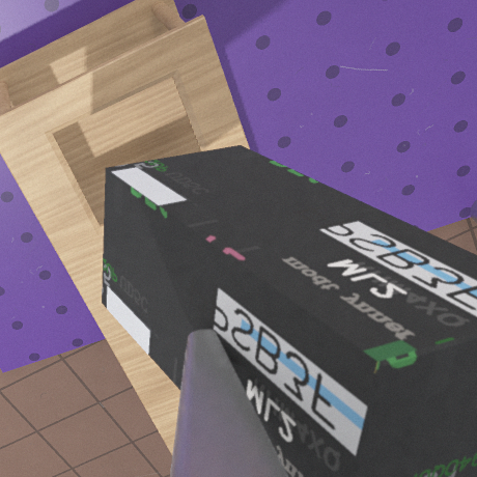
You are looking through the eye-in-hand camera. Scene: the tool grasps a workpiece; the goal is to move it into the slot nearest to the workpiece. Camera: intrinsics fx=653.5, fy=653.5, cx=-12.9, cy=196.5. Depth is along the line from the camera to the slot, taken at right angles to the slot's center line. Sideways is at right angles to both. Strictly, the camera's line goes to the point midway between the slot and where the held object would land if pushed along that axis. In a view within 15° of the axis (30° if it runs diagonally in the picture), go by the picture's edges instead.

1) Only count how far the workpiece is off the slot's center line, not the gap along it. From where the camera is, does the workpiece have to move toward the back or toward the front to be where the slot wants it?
back

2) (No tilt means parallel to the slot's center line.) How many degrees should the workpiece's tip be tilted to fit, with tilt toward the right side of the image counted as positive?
18°

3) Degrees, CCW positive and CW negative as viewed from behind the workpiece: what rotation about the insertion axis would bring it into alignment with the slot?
26°
